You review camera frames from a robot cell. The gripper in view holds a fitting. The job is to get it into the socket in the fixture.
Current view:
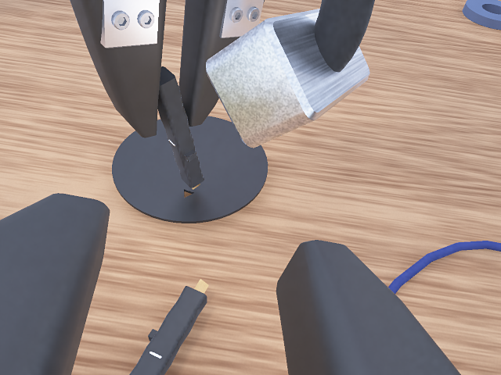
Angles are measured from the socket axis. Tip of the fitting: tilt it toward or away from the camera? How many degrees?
Toward, 6°
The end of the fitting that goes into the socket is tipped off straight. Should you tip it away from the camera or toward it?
toward
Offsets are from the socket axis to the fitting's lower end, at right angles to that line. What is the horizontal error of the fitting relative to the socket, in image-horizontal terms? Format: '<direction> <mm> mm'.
right 3.9 mm
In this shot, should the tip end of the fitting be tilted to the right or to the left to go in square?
It should be tilted to the left.
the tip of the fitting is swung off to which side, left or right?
right
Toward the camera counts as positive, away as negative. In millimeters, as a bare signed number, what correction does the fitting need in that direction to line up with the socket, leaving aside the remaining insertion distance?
1.9
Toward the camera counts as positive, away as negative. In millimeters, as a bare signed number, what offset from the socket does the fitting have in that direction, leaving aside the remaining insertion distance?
-1.9
